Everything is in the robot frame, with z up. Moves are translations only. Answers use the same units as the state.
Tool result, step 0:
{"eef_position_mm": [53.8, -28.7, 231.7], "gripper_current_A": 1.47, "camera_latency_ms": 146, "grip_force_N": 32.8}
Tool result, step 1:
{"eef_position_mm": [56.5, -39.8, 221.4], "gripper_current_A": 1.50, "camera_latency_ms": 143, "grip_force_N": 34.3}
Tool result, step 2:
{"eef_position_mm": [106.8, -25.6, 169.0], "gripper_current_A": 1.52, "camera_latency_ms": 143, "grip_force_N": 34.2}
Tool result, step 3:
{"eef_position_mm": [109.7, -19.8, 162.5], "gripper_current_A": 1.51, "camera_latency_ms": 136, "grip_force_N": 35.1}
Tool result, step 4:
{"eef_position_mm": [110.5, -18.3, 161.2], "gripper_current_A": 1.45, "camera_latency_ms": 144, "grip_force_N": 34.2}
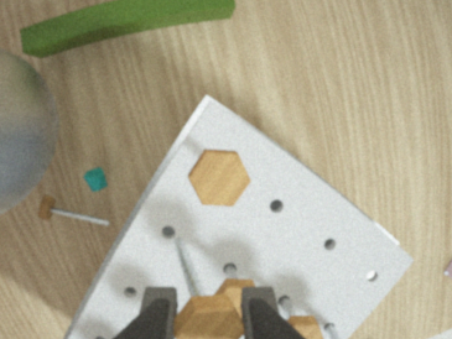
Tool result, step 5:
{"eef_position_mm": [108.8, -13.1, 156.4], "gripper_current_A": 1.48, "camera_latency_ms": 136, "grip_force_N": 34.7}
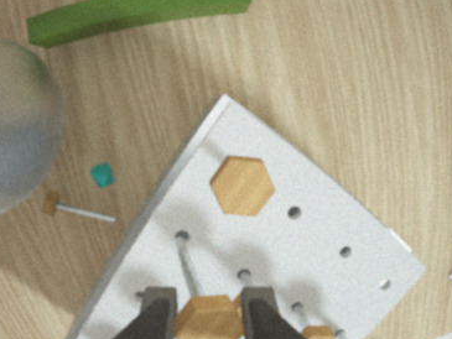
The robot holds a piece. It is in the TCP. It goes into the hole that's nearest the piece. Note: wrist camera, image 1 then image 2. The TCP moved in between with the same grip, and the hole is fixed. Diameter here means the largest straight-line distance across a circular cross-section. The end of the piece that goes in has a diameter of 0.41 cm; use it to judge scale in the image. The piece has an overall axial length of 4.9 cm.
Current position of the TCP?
[108.8, -13.1, 156.4]
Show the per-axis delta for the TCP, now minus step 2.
[2.0, 12.5, -12.6]
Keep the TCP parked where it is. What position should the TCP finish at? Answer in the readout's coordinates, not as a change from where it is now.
[108.8, -13.1, 156.4]
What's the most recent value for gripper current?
1.48 A
